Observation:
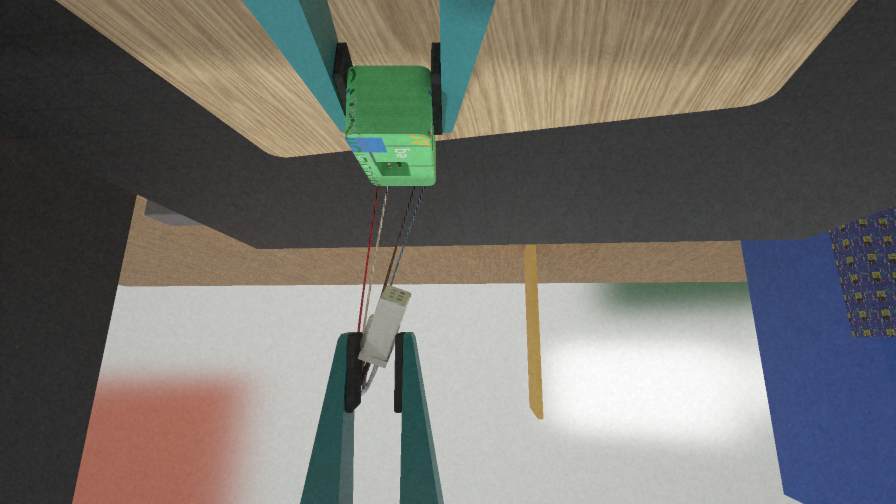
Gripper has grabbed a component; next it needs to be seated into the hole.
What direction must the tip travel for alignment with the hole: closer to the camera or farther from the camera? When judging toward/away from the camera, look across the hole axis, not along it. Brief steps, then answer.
Tip at (396, 294), hole at (393, 169)
Gap along the axis ≈ 32.6 mm
Pushed straight in, it lands at (398, 180)
Its miss has a component of 11.3 px farther from the camera
Scale that way ≈ 1.16 px/mm
Offset = 11.3 / 1.16 = 9.7 mm
Final answer: closer
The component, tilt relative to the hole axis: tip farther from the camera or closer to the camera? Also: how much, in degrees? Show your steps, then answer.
If it were straight, the component would be seen about 88° from end-on
It's seen about 113° from end-on
Its rear end leans 113 - 88 = 25° farther from the camera, so its tip points closer to the camera
Final answer: closer, 25 degrees
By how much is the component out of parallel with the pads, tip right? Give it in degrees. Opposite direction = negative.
+20
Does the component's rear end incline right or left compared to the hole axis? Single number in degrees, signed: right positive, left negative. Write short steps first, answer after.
Tip at (396, 294)
10 mm back along its center line: (385, 325)
If it were straight, that would be at (396, 331)
The difference has a component of 10.2 px left
At about 3.62 px/mm, that's 10.2 / 3.62 = 2.8 mm
Its rear end leans asin(2.8 / 10) = 16° that way, so its tip points right
Final answer: -16
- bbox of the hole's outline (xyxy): [374, 161, 411, 176]
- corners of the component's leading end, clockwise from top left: (387, 283), (412, 292), (406, 306), (379, 296)
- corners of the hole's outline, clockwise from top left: (374, 161), (407, 161), (411, 176), (381, 176)
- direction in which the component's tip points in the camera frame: [0.34, -0.91, -0.26]
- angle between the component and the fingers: 30 degrees
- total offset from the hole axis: 9.9 mm
